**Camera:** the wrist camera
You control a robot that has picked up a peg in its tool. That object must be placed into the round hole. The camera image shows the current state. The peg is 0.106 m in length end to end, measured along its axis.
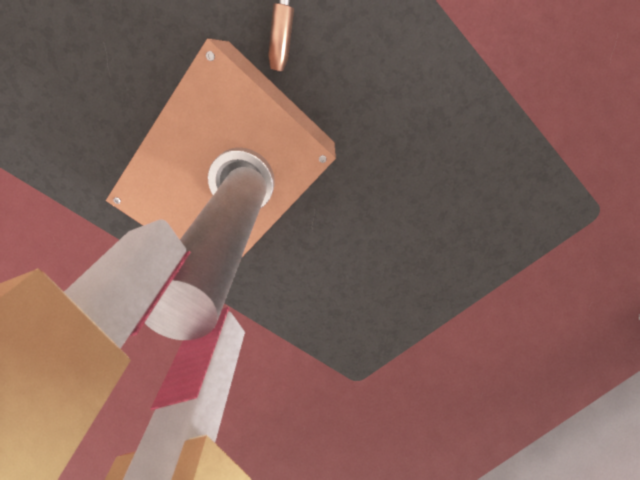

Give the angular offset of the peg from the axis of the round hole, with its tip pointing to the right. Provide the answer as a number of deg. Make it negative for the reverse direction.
-1
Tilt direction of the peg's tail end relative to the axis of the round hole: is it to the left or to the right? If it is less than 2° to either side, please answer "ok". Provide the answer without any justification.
ok
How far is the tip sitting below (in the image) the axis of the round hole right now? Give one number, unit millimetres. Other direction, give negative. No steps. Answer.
+0.4
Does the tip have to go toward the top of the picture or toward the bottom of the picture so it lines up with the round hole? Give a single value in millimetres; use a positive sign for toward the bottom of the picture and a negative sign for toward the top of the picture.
-0.4
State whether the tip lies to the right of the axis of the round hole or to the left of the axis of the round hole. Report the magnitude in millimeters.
right, 4.6 mm
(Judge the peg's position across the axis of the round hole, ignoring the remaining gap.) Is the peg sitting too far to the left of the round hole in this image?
No
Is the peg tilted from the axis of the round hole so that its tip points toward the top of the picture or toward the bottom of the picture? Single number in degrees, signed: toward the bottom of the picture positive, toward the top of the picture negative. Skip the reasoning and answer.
0
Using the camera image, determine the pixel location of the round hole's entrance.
(240,183)
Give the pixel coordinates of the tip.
(246,187)
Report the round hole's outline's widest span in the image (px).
44 px
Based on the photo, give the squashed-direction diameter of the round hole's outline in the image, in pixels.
39 px
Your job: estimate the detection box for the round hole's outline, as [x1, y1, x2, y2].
[218, 162, 261, 203]
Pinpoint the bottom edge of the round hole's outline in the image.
(242,203)
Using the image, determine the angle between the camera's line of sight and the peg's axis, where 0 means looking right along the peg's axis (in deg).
24°
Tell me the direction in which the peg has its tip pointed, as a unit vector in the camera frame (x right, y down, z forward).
[0.00, -0.50, 0.87]
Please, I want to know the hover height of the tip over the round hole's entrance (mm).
4.8 mm
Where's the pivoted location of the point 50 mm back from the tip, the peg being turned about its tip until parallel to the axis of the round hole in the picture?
(222,225)
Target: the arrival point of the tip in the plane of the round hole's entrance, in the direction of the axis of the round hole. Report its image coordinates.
(247,184)
